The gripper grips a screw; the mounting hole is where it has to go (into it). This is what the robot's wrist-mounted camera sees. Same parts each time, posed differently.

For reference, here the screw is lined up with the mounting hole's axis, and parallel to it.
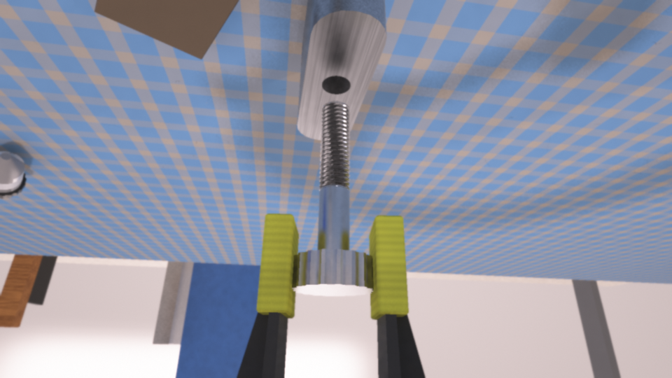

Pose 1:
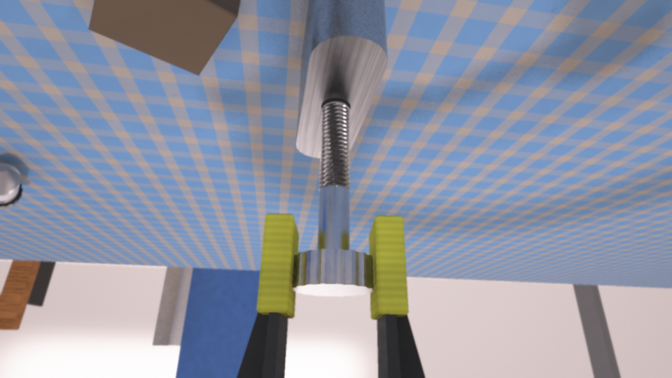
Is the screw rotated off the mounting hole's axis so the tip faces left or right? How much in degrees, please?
0 deg
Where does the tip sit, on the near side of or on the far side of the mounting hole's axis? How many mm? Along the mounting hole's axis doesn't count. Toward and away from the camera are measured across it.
0.0 mm
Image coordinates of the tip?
[335, 109]
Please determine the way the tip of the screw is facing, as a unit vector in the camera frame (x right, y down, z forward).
[0.01, -0.92, 0.40]

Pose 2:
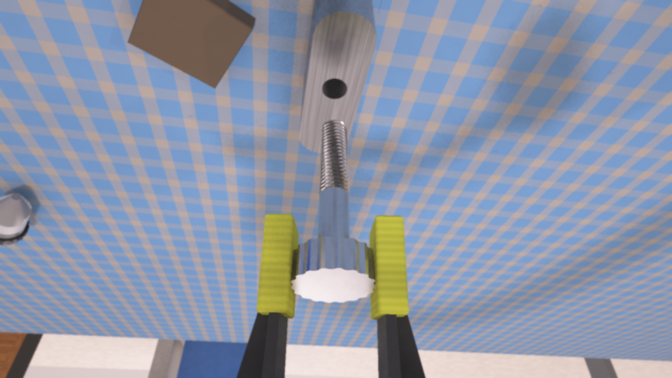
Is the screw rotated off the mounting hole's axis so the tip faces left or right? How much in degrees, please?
0 deg
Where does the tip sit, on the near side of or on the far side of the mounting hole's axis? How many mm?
0.2 mm to the near side
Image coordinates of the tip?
[334, 128]
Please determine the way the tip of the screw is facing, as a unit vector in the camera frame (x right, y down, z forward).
[0.00, -0.80, 0.60]

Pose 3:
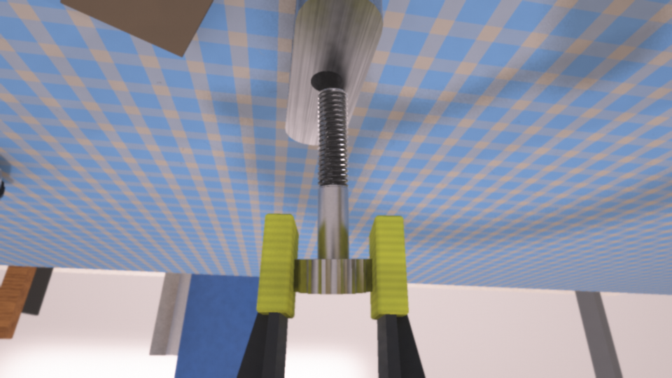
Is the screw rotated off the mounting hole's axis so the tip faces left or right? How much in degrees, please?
1 deg left
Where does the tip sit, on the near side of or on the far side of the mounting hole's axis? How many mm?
3.3 mm to the far side
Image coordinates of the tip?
[332, 93]
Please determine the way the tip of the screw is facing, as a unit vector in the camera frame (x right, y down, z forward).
[0.00, -0.98, 0.18]

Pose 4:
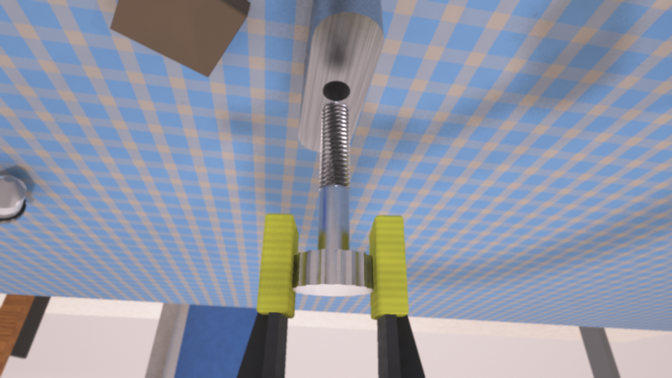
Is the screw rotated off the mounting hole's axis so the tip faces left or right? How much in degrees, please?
0 deg
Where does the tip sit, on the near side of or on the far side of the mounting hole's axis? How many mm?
4.1 mm to the near side
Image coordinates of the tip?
[335, 108]
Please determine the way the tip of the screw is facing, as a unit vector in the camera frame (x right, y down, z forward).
[0.01, -0.92, 0.39]

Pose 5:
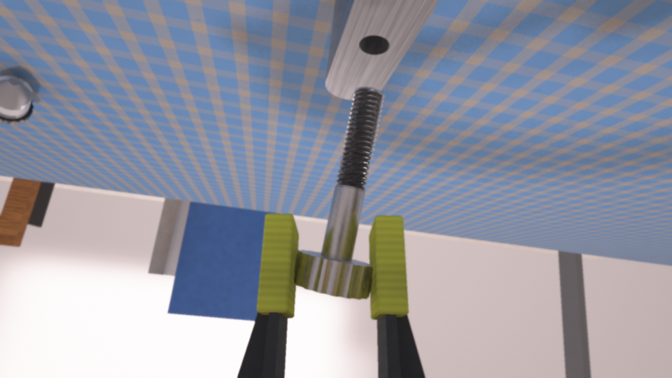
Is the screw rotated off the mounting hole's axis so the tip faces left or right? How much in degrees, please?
6 deg right
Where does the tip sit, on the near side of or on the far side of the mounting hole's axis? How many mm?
4.4 mm to the near side
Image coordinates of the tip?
[369, 92]
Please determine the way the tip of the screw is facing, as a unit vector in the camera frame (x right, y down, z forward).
[0.20, -0.97, 0.10]

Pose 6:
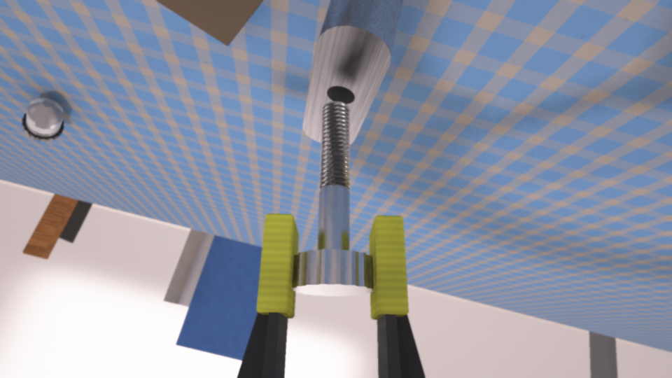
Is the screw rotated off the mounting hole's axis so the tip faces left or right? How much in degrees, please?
12 deg left
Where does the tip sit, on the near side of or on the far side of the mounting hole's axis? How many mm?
2.2 mm to the near side
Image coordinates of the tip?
[335, 108]
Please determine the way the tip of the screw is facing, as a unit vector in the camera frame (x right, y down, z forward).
[0.01, -0.92, 0.39]

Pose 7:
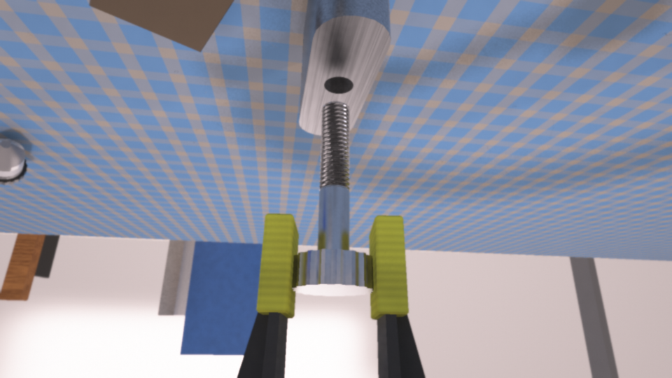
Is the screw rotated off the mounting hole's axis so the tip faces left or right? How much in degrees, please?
0 deg
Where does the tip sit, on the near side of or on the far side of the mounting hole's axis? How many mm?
1.1 mm to the far side
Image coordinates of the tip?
[335, 108]
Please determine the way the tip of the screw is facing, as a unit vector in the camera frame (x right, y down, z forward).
[0.01, -0.92, 0.39]
